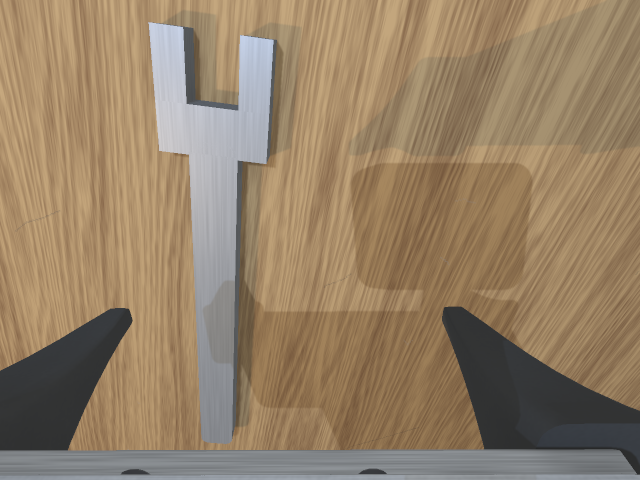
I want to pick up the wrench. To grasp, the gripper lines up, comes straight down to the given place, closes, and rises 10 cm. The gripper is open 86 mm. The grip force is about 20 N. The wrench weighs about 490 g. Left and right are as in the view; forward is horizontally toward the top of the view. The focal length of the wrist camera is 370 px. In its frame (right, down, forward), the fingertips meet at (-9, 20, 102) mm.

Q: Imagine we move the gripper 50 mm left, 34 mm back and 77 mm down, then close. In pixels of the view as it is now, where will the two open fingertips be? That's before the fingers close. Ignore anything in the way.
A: (116, 267) and (287, 266)

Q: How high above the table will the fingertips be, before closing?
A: 5 mm

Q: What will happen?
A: It's held firmly, and lifts cleanly.
